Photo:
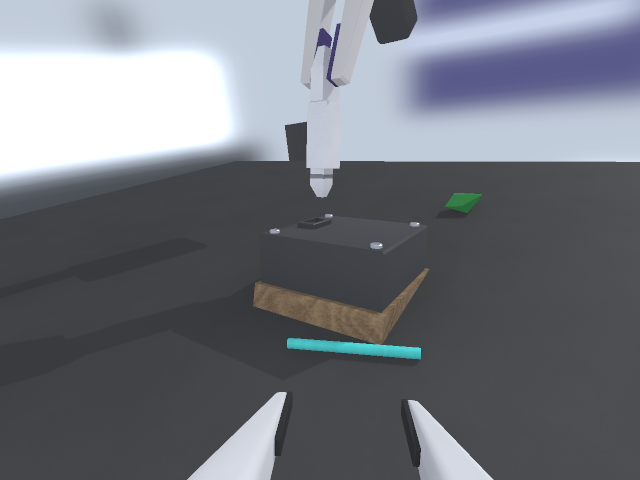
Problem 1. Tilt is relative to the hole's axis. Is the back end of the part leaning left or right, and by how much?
Right, 1.9°

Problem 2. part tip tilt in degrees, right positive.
-1.9

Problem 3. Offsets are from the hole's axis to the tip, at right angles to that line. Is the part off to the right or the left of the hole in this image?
The right
